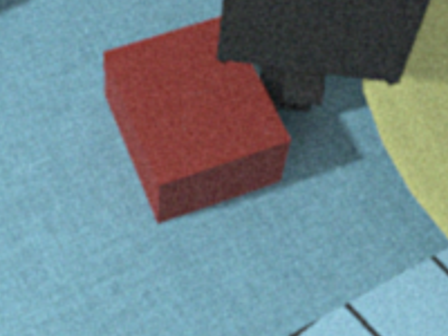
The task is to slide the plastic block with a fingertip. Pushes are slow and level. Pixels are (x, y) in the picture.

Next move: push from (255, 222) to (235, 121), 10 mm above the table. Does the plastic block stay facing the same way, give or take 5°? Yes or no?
No
